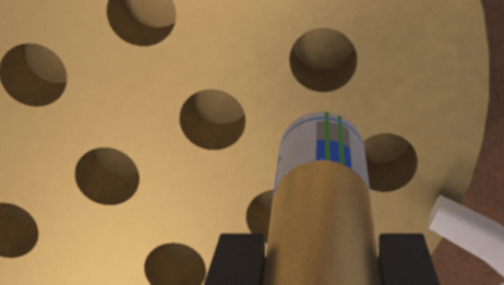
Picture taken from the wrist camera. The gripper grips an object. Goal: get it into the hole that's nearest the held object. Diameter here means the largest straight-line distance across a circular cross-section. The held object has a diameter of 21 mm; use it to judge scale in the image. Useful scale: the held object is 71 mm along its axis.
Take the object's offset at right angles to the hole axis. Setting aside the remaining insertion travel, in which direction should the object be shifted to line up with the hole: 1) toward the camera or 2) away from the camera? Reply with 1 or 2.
2
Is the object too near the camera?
Yes
